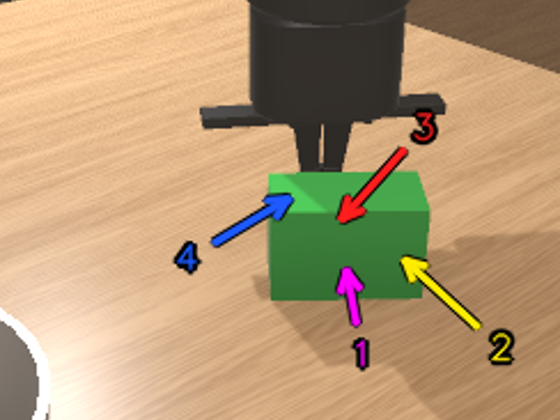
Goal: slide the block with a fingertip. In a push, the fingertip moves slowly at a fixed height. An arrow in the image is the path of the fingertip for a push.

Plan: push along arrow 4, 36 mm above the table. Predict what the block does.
It slides, and turns clockwise by about 20° (seen from above).

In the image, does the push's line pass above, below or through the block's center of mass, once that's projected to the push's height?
Above it

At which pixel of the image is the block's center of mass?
(344, 235)

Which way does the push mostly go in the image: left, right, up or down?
right

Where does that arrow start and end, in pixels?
From (215, 242) to (288, 199)
